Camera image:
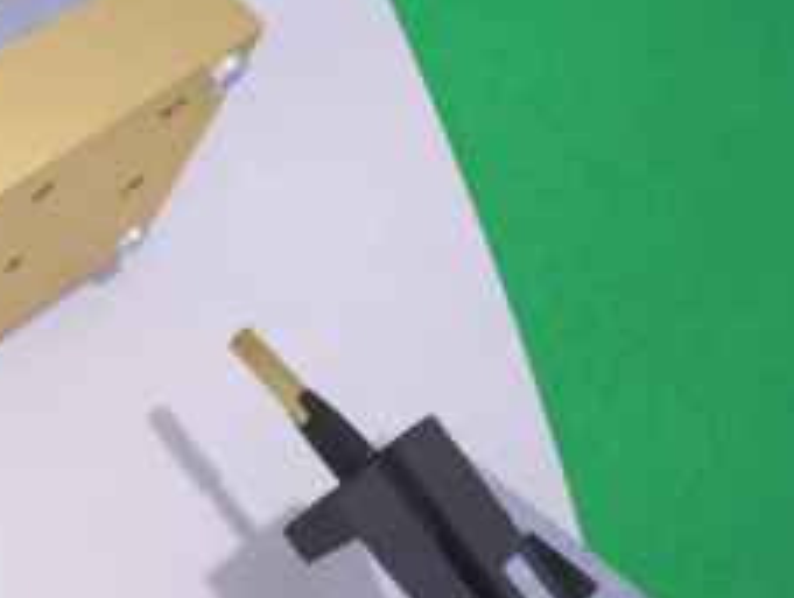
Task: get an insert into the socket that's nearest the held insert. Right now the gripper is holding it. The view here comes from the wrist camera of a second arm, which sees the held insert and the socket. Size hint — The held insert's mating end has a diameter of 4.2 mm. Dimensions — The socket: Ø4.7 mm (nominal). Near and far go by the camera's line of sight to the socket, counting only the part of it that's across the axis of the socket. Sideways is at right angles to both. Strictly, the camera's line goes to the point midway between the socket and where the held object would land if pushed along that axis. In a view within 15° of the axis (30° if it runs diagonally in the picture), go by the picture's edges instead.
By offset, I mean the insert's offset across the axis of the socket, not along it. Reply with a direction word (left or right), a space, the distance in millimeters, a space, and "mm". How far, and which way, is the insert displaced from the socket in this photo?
left 1.9 mm
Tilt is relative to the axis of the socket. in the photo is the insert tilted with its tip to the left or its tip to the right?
left
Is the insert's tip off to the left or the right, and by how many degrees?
The left, 4°
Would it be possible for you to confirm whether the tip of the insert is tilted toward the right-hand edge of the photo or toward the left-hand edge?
It is tilted toward the left-hand edge.
